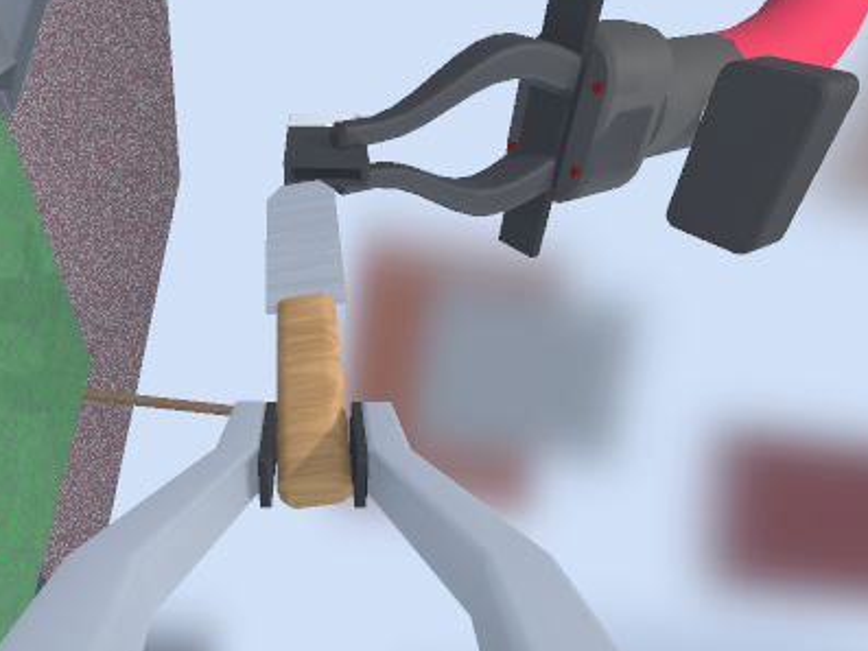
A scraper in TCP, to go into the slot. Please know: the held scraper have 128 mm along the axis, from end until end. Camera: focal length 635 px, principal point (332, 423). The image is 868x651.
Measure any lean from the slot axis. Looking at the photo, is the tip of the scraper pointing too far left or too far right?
It's pointing too far left.
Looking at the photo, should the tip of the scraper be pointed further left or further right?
It should be pointed further right.
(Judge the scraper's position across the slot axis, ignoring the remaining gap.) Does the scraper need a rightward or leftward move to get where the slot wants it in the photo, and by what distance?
Rightward, 9.1 mm
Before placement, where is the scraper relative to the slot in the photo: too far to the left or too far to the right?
It's too far to the left.
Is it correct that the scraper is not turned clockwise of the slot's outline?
Yes
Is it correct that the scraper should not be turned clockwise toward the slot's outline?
No
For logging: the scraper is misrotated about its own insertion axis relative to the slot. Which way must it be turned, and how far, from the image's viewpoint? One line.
clockwise 10 degrees
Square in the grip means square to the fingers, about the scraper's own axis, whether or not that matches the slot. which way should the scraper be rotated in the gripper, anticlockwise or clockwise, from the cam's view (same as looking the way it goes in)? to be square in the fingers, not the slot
clockwise
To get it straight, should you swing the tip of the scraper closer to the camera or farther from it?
farther
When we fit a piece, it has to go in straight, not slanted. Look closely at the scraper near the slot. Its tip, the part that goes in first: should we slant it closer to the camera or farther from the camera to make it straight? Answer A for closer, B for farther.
B
